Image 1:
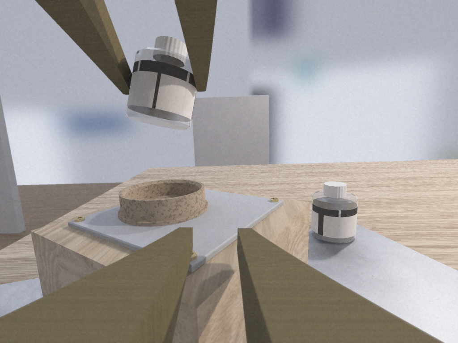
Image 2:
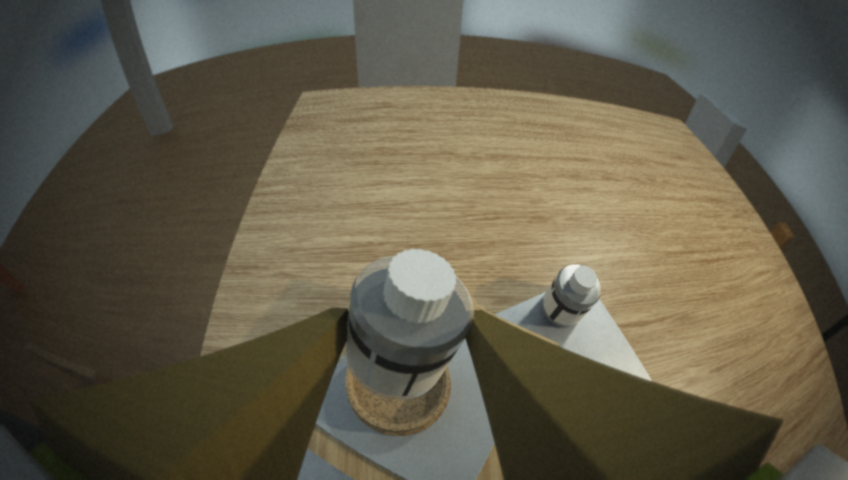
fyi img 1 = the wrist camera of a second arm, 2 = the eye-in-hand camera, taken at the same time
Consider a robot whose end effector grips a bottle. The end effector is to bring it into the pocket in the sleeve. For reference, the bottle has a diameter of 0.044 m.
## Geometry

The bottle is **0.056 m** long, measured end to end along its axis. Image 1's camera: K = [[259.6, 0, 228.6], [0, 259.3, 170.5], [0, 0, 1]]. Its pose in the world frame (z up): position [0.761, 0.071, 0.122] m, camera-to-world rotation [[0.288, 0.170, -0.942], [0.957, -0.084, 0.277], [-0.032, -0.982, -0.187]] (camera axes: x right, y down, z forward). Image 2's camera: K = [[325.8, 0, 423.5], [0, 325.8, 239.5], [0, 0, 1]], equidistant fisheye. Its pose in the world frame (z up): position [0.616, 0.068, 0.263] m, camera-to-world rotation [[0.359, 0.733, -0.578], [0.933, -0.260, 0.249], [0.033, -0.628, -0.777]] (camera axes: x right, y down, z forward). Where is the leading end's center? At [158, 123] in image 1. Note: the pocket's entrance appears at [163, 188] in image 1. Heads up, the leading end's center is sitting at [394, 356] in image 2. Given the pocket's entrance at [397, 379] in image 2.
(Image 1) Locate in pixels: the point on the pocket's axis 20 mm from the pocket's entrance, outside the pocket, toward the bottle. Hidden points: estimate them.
[161, 161]

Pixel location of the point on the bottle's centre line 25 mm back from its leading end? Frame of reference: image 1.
[164, 88]

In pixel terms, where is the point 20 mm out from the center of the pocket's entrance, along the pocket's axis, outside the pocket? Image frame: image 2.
[395, 370]

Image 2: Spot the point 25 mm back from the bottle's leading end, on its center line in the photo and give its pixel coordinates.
[404, 326]

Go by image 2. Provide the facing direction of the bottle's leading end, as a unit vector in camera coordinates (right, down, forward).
[-0.23, 0.74, 0.64]

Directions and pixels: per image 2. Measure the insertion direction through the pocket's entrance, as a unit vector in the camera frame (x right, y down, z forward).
[-0.03, 0.63, 0.78]

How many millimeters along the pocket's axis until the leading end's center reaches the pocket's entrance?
47.2 mm

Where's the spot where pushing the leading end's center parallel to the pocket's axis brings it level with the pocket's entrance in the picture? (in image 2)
[398, 381]

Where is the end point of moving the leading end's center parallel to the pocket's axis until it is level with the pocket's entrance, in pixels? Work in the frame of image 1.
[163, 188]

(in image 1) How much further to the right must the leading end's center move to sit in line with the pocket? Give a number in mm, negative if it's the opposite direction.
-0.4

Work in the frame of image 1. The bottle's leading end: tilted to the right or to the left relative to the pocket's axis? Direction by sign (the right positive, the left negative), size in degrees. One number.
-14

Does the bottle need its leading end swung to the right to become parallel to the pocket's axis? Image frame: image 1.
yes

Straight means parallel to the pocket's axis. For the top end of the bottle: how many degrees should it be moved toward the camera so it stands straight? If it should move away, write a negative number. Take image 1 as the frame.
+6°

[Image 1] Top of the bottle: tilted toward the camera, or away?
Away

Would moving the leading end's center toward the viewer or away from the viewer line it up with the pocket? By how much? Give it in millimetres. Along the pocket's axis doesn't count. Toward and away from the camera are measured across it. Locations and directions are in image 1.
1.4 mm away
